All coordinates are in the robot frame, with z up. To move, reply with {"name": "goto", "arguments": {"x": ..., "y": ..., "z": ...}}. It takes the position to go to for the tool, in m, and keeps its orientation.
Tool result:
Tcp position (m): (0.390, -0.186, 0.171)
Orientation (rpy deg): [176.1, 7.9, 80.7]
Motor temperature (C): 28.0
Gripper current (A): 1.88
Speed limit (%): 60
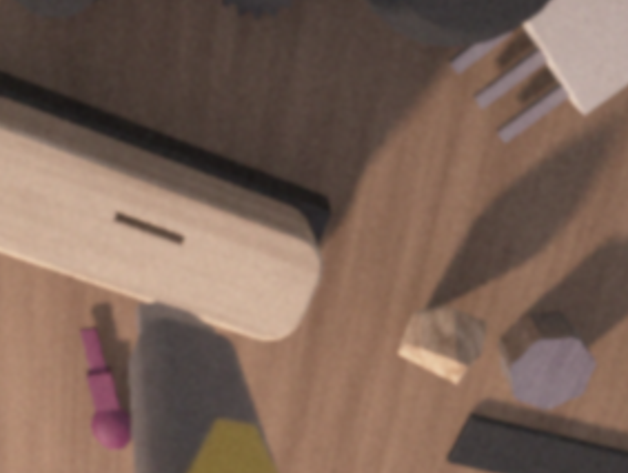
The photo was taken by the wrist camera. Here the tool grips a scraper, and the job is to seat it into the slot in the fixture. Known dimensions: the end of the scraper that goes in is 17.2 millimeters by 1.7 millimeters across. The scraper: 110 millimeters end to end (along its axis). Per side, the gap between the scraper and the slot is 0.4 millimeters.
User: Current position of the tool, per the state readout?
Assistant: (0.390, -0.186, 0.171)
